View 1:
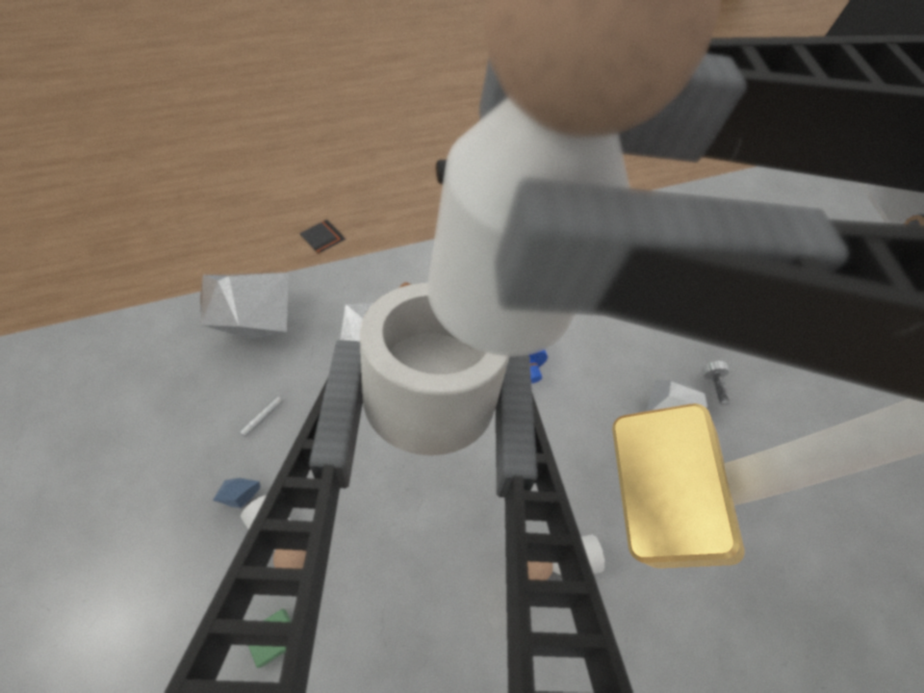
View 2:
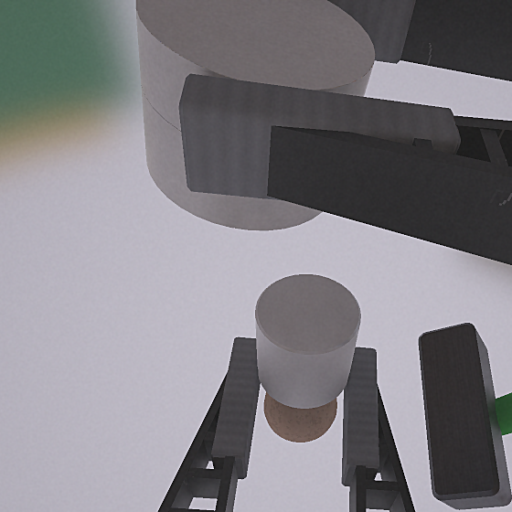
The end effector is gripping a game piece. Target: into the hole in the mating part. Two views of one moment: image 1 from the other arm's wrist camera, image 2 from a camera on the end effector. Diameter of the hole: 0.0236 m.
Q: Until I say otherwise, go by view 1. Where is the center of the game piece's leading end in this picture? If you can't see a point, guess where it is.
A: [500, 295]

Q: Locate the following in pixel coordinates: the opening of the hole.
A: [437, 332]

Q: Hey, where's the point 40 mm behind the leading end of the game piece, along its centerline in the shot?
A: [592, 28]

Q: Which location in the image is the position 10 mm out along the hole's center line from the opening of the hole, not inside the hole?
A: [440, 298]

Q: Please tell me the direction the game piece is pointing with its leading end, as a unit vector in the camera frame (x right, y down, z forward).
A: [-0.16, 0.54, 0.82]

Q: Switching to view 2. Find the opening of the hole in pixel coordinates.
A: [245, 166]

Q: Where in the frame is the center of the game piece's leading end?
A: [308, 310]

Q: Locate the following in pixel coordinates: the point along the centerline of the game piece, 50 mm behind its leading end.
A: [299, 420]

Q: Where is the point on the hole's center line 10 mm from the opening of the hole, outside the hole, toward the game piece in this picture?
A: [240, 209]

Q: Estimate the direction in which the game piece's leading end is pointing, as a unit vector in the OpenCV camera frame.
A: [0.10, -0.62, -0.78]

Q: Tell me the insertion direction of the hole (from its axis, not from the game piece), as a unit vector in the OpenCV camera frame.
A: [0.24, -0.57, -0.78]

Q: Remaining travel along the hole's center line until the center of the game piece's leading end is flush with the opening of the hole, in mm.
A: 27.4 mm

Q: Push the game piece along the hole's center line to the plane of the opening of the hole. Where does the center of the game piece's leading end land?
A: [339, 215]

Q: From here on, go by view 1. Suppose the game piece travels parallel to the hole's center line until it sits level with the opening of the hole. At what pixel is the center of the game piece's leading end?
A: [477, 398]

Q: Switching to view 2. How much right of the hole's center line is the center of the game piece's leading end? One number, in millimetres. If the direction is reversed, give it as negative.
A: 17.9

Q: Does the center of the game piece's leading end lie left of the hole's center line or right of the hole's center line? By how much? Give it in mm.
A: Right, 17.9 mm

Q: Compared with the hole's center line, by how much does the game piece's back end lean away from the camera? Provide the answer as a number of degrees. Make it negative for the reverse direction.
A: -1.6

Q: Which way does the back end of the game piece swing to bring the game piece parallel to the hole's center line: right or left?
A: Left

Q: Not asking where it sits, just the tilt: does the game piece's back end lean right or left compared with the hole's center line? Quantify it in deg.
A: Right, 8.5°

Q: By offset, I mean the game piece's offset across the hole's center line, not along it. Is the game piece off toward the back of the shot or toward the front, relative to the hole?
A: Toward the front

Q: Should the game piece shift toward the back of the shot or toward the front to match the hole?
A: Toward the back

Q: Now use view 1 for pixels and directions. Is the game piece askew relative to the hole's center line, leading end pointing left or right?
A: Left
